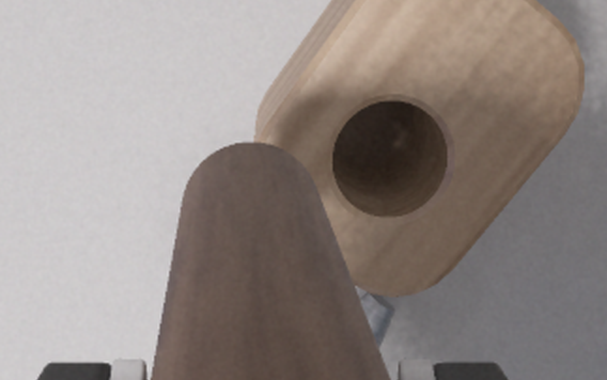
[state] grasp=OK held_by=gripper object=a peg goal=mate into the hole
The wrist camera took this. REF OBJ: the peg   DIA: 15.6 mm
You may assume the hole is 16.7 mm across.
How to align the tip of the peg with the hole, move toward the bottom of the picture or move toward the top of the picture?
Down
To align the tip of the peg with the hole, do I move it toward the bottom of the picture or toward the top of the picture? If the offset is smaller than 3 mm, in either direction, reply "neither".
neither
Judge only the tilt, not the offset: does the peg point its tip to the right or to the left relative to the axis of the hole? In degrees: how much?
Left, 2°
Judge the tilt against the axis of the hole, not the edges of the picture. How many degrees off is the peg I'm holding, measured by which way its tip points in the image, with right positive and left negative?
-2°
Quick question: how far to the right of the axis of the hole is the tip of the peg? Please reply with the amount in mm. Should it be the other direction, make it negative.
-19
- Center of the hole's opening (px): (390, 161)
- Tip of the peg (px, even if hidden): (250, 209)
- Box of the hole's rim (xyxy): [332, 101, 448, 219]
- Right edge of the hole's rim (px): (448, 161)
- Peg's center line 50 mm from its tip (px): (265, 358)
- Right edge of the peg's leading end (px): (301, 208)
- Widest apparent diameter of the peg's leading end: 102 px
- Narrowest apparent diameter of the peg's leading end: 101 px
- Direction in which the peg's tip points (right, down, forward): [-0.04, -0.40, 0.92]
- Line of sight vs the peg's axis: 12°
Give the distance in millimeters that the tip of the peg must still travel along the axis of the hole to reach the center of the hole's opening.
Can't tell exactly from nearly end-on: about 24 to 41 mm. A side view would help.
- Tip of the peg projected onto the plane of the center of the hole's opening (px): (255, 154)
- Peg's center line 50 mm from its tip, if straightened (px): (237, 359)
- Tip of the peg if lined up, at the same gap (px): (422, 217)
